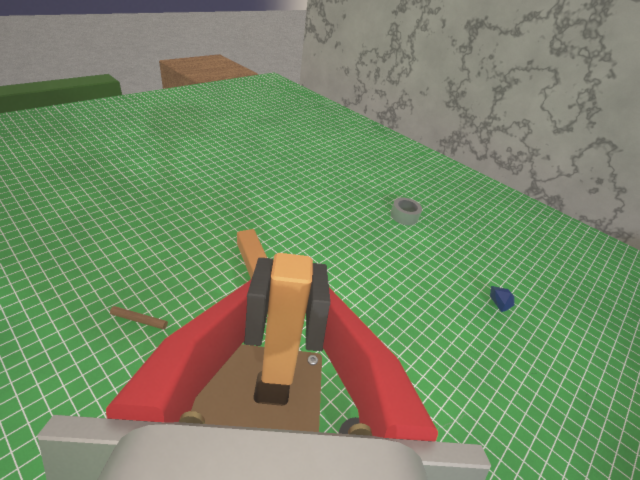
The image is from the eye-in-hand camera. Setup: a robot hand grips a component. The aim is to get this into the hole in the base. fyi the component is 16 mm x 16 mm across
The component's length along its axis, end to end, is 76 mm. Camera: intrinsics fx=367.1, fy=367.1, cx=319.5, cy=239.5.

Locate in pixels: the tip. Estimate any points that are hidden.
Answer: [278, 370]

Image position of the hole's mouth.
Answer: [272, 387]

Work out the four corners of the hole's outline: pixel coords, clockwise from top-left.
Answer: [258, 370], [291, 373], [287, 406], [252, 402]

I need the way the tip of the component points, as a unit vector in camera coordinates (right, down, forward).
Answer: [-0.15, 0.77, 0.61]

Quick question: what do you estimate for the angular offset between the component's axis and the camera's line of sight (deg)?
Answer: 32 degrees

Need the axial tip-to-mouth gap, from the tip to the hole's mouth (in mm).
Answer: 9.0 mm

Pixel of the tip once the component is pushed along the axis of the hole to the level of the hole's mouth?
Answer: [277, 379]

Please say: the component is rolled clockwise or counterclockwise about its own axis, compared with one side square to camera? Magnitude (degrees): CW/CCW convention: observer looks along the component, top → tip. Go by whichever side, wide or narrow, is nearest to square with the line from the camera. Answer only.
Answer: counterclockwise, 2 degrees

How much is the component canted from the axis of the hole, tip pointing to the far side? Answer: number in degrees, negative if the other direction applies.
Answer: -2

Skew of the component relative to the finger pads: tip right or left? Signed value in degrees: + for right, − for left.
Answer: -1

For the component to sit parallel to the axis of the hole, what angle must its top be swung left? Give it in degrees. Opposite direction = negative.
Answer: +1

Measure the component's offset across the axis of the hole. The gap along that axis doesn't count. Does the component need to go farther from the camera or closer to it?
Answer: Closer to the camera, by 4.8 mm.

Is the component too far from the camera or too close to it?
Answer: Too far from the camera, by 4.8 mm.
